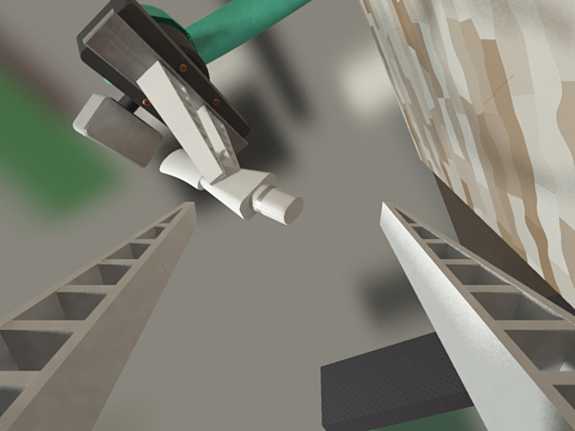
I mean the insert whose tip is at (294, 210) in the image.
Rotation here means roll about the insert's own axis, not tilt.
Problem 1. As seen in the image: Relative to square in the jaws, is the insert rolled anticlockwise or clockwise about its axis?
Clockwise

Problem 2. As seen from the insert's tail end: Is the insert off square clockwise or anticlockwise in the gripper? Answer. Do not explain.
Anticlockwise
